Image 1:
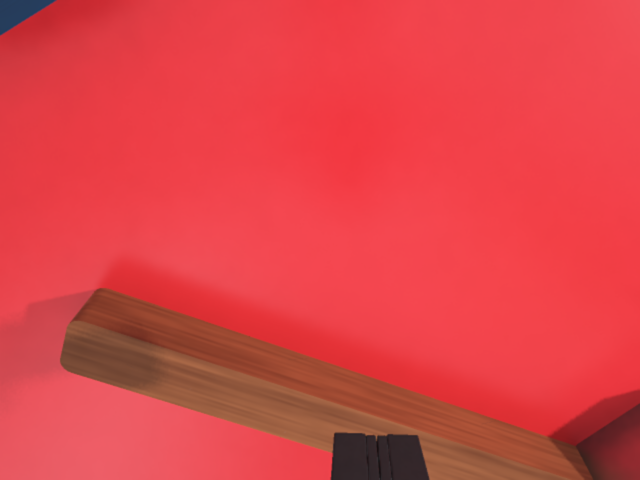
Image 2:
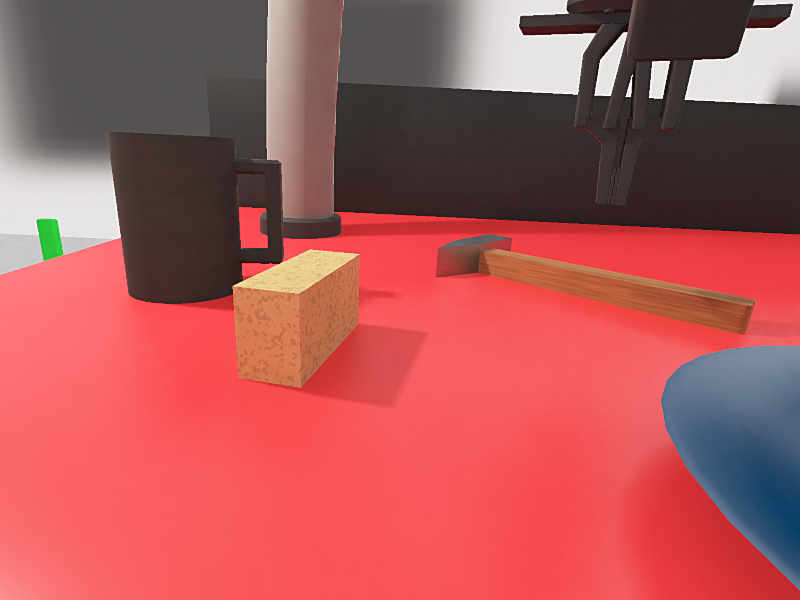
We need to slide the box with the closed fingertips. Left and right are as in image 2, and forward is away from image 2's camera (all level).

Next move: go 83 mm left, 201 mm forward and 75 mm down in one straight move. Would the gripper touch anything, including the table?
Yes
